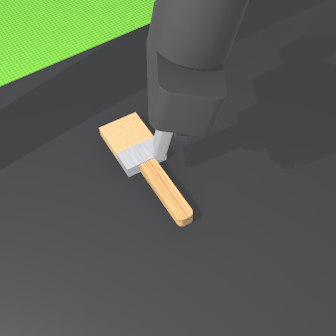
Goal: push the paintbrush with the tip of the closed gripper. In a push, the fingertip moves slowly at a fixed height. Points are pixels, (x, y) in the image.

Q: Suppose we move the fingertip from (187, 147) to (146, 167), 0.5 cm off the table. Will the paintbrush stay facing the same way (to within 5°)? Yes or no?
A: No
